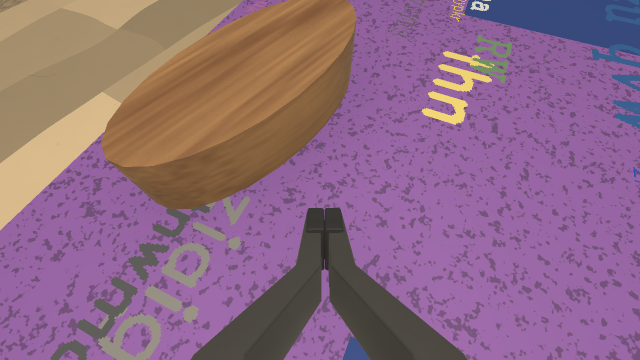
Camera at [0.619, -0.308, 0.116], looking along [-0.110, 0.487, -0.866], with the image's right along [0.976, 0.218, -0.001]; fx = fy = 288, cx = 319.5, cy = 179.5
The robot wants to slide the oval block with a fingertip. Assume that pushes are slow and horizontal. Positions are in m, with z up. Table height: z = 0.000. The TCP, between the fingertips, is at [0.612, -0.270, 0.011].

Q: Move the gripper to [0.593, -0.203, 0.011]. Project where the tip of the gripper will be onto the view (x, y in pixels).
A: [316, 95]

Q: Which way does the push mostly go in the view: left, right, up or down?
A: up

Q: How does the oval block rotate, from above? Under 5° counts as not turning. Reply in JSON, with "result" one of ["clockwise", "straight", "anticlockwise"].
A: {"result": "anticlockwise"}
